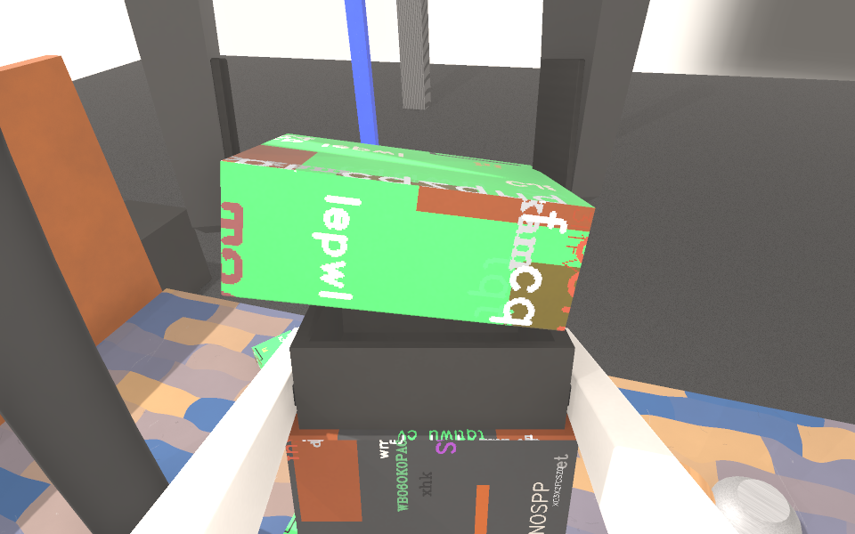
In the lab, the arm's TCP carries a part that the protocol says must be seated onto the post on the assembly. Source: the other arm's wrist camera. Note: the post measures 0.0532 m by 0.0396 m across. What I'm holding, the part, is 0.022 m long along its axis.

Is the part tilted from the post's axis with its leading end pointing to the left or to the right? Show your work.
Leading end at (399, 268)
20 mm back along its center line: (410, 176)
If it were straight, that would be at (397, 176)
The difference has a component of 13.4 px to the right
At about 5.01 px/mm, that's 13.4 / 5.01 = 2.7 mm
Its rear end leans asin(2.7 / 20) = 8° that way, so its leading end points to the left
=> left
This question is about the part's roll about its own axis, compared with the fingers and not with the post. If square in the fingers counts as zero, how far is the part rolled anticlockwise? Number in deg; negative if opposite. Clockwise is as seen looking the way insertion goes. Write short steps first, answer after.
Across its leading end, its midline runs from (259, 253) to (533, 283)
Square in the fingers, that would run from (253, 265) to (522, 272)
So it's rolled about 14° clockwise
=> -14
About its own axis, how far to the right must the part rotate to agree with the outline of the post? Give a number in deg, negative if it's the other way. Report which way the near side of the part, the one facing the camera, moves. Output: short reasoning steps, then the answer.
Across its leading end, its midline runs from (259, 253) to (533, 283)
Matched to the post, that would run from (260, 251) to (534, 285)
So it's rolled about 2° to the right
=> -2
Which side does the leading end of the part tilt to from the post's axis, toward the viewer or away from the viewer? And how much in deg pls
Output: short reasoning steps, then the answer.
If it were straight, the part would be seen about 67° from end-on
It's seen about 70° from end-on
Its rear end leans 70 - 67 = 3° away from the viewer, so its leading end points toward the viewer
=> toward, 3 degrees
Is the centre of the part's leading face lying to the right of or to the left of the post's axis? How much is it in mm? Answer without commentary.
left, 6.9 mm
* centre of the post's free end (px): (431, 300)
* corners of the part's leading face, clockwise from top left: (284, 224), (512, 251), (564, 331), (221, 296)
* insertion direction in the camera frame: [0.00, 0.93, 0.38]
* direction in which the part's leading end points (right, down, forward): [-0.13, 0.93, 0.34]
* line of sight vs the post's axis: 64 degrees
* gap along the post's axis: 8.3 mm
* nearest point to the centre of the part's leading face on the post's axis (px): (431, 266)
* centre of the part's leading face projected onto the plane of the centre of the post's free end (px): (400, 303)
